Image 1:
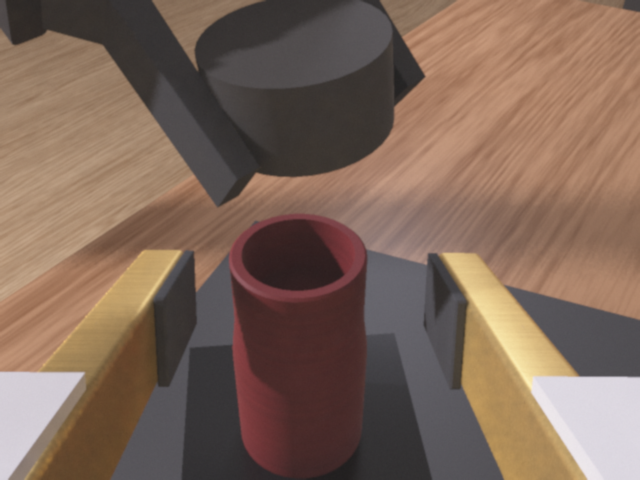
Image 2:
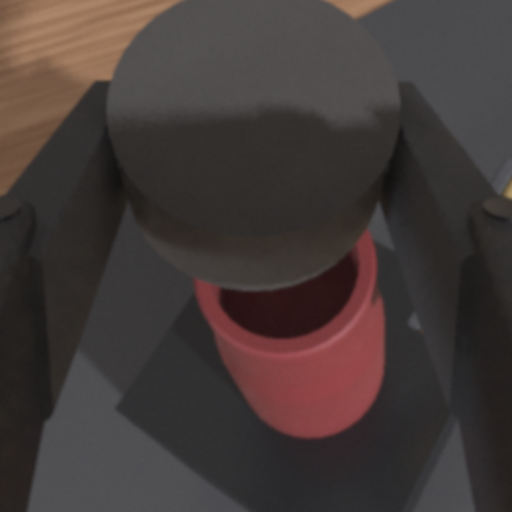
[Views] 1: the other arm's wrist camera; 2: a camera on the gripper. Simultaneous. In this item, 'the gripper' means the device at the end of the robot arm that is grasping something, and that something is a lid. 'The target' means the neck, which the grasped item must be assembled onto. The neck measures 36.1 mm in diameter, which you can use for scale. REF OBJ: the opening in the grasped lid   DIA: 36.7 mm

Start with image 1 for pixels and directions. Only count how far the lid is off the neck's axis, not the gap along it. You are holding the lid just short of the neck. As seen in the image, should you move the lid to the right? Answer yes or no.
No
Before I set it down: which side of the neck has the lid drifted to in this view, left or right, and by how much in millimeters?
Right, 2 millimeters
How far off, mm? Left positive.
-2 mm
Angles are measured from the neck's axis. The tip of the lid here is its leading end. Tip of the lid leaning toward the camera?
No
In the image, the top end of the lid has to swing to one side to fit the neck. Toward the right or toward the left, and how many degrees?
Toward the right, 6°
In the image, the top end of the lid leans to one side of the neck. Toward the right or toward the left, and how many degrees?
Toward the left, 6°
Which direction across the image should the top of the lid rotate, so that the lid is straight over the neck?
Right
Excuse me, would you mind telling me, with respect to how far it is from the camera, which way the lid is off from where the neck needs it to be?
Too near the camera
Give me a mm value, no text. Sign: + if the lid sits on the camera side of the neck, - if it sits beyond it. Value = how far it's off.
1
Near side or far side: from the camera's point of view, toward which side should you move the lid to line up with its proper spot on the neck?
Far side
